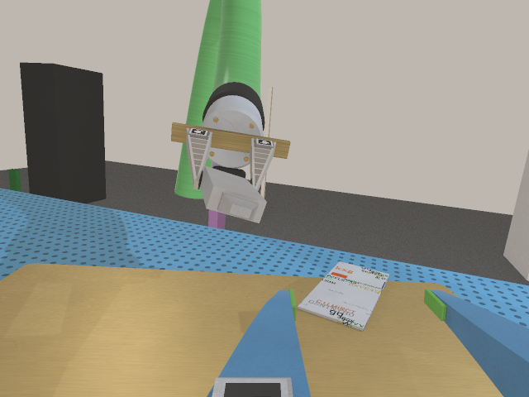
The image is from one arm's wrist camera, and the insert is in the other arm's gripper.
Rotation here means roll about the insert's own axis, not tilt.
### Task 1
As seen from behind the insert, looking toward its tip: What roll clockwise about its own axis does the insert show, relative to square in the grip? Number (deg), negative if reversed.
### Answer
-10
